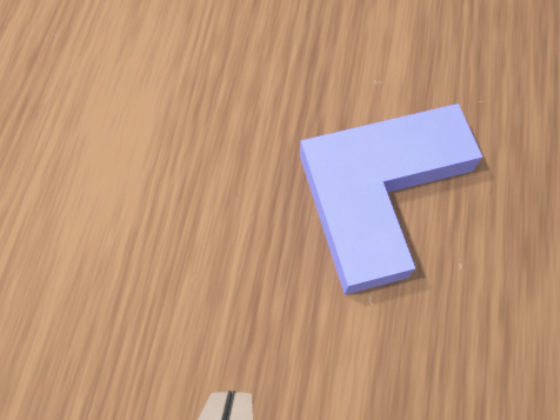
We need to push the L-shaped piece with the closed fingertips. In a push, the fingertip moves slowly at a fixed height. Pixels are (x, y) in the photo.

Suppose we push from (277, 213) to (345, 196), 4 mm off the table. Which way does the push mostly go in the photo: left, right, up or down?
right

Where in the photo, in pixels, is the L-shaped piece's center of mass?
(380, 183)

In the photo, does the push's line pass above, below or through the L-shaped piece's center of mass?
Through it

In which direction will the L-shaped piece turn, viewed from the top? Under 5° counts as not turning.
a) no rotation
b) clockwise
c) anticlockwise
a
